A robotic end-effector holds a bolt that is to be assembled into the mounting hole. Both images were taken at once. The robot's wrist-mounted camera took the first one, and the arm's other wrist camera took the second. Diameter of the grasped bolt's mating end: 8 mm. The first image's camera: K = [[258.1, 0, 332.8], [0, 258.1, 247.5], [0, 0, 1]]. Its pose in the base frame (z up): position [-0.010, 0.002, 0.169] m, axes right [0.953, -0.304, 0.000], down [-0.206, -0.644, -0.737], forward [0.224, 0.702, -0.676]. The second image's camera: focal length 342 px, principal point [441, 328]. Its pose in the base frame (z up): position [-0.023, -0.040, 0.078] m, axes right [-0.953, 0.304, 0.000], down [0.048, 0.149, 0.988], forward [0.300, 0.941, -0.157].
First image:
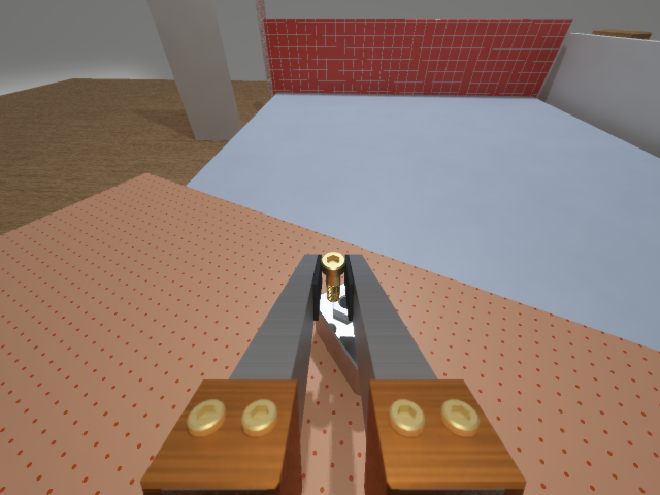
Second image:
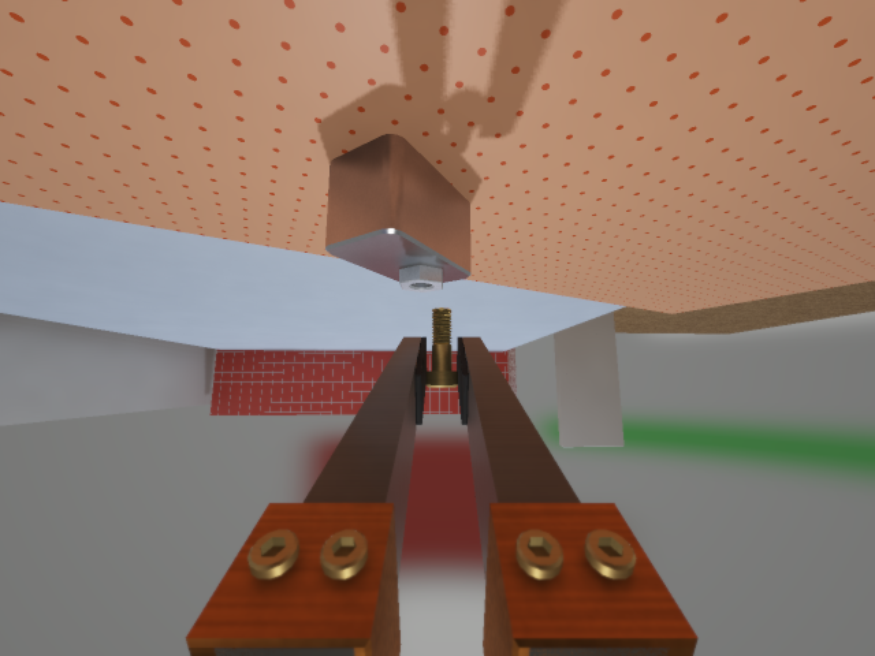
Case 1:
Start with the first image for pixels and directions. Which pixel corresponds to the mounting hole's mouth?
[347, 301]

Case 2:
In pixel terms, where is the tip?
[333, 297]

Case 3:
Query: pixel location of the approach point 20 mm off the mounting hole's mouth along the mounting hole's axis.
[348, 280]

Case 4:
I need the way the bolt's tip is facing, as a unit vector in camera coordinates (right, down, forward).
[0.00, 0.74, 0.68]

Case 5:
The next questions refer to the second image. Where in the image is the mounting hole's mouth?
[421, 286]

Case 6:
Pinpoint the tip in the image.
[441, 309]

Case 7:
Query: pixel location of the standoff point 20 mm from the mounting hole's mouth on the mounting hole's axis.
[421, 334]

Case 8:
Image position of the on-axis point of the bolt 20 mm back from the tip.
[441, 360]

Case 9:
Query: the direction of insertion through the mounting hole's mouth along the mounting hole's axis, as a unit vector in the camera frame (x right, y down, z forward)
[0.00, -0.99, 0.16]

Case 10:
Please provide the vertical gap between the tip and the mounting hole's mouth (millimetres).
10.8

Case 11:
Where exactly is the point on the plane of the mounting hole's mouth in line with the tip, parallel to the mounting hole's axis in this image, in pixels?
[441, 283]

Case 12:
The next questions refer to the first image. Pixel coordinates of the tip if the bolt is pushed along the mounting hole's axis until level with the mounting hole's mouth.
[333, 308]

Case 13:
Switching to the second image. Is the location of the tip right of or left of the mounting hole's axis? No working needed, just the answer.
Right

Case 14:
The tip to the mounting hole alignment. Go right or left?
Left

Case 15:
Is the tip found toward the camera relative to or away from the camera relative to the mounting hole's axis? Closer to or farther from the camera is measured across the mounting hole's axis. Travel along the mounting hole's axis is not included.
Toward

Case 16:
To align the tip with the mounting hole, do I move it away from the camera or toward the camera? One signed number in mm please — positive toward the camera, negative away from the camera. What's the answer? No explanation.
-5.0
